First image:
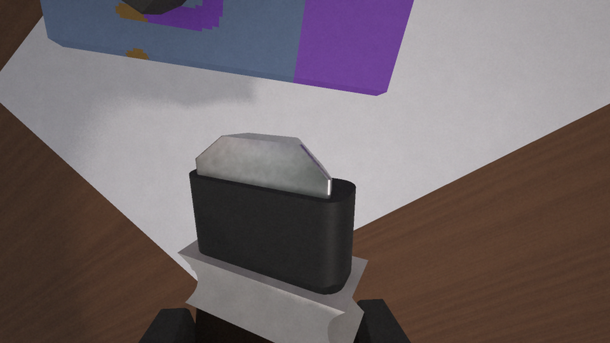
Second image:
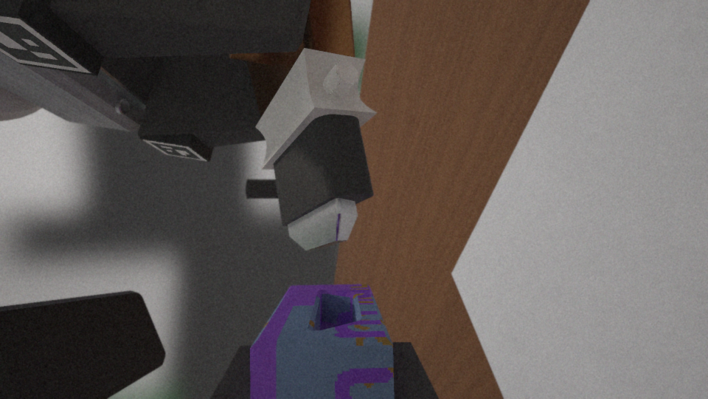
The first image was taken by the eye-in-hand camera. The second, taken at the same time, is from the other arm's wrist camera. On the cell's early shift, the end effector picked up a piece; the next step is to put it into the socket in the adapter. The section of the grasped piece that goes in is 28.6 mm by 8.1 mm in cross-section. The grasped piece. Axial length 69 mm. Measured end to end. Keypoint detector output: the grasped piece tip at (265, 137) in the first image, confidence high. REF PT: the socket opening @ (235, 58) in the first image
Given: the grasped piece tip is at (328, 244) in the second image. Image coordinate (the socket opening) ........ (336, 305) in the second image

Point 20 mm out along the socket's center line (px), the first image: (228, 164)
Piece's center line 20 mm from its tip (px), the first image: (269, 233)
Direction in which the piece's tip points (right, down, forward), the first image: [-0.01, -0.95, -0.31]
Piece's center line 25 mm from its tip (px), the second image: (311, 146)
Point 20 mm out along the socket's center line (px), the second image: (335, 213)
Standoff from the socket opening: 13 mm
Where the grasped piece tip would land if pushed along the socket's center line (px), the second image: (328, 298)
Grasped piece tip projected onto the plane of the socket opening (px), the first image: (273, 66)
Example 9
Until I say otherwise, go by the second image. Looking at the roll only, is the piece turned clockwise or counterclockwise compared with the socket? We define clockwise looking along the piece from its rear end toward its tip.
Counterclockwise
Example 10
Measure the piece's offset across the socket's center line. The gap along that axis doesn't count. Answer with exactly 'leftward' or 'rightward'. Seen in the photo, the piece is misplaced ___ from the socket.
leftward
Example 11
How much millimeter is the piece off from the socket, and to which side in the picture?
2 mm to the left
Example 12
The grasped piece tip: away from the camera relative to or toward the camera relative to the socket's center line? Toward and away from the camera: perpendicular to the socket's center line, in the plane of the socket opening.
Away
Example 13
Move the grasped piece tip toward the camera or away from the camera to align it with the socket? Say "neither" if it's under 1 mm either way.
Toward
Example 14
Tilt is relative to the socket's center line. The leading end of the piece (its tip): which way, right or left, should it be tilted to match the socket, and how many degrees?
Left, 9°
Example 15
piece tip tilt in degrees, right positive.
9
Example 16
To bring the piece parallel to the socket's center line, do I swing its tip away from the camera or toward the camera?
Away
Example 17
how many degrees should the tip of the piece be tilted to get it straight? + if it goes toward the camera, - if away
-9°
